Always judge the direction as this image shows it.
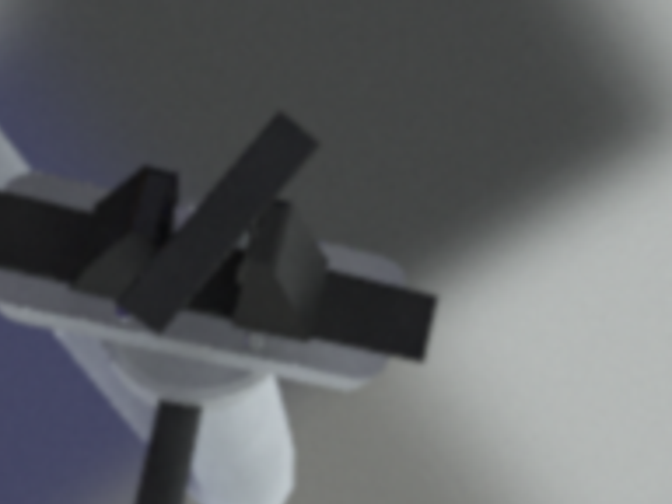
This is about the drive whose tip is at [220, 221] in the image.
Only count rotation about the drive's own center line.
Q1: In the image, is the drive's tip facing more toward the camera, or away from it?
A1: toward
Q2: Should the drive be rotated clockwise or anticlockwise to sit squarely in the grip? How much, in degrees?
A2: anticlockwise, 25°
